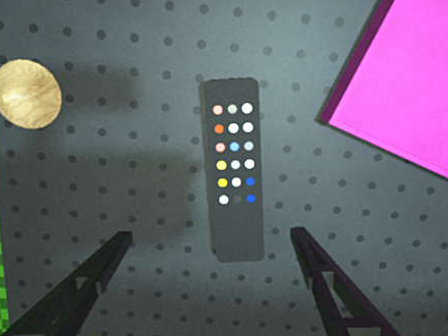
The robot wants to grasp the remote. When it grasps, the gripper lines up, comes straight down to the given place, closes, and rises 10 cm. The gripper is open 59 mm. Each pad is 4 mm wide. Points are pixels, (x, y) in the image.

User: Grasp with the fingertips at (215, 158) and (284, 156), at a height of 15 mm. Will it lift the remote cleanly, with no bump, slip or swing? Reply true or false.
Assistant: false
